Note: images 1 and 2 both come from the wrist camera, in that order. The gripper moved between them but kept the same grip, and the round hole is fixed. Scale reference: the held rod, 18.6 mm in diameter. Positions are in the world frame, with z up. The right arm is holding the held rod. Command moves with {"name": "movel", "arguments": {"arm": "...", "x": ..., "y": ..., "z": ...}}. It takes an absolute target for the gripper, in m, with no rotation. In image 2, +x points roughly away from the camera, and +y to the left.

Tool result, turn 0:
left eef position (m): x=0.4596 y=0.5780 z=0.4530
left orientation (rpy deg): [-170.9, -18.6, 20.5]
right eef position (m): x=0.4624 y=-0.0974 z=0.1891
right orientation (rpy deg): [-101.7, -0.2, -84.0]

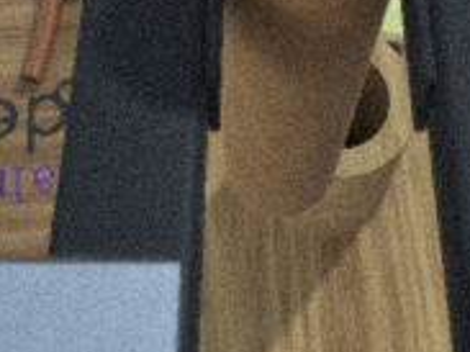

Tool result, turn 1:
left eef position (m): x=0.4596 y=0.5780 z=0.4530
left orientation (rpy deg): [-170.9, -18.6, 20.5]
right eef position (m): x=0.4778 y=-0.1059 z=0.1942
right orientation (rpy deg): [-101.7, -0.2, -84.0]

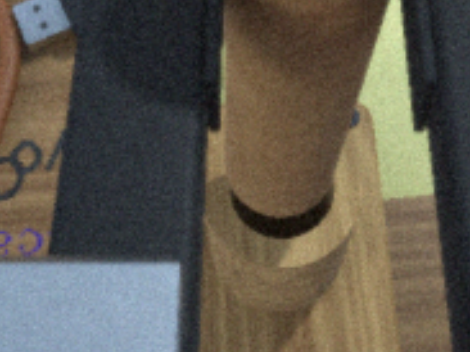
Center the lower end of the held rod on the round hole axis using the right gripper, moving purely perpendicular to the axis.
{"name": "movel", "arguments": {"arm": "right", "x": 0.4769, "y": -0.1065, "z": 0.1942}}
